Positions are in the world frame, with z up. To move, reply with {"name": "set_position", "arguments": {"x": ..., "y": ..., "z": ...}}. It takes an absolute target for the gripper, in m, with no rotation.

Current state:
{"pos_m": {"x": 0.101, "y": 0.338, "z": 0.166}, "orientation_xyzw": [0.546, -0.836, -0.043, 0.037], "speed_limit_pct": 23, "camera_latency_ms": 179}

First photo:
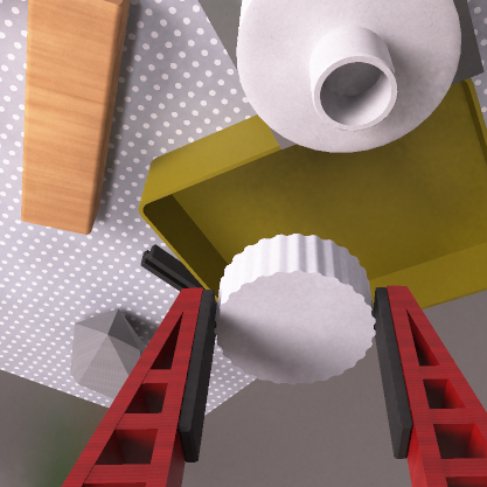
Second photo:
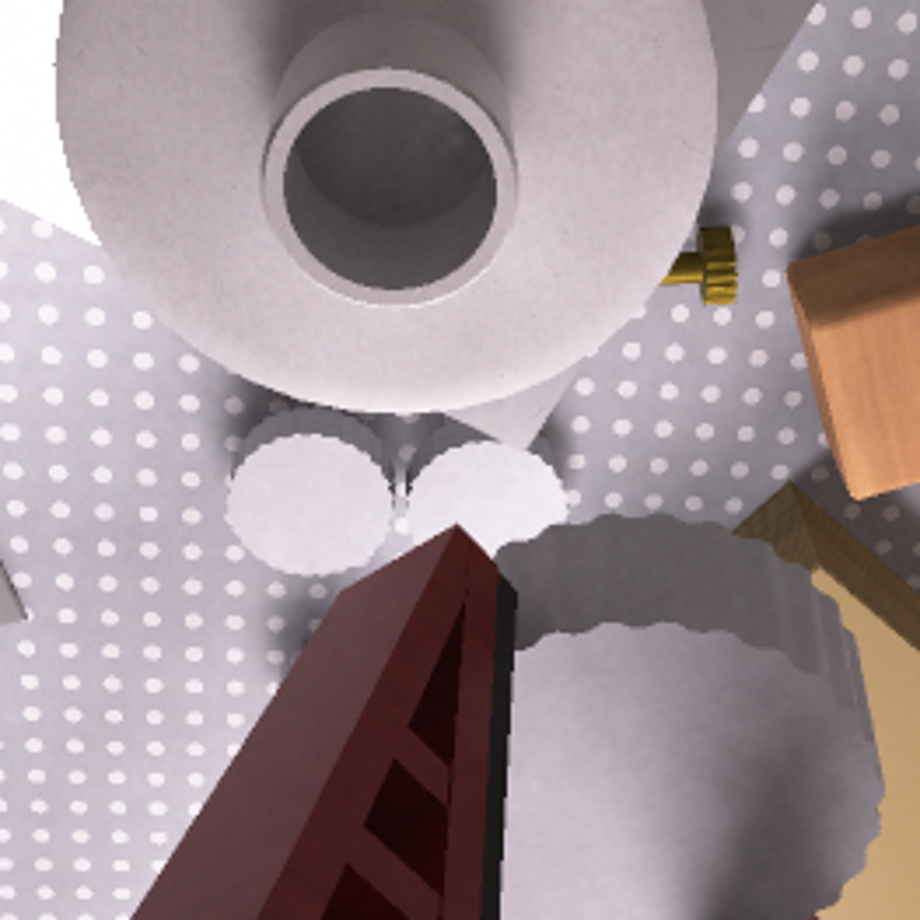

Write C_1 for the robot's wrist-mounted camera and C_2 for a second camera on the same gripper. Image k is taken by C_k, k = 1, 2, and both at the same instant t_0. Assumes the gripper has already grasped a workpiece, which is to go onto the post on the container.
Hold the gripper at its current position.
{"name": "set_position", "arguments": {"x": 0.101, "y": 0.338, "z": 0.166}}

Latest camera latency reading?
179 ms
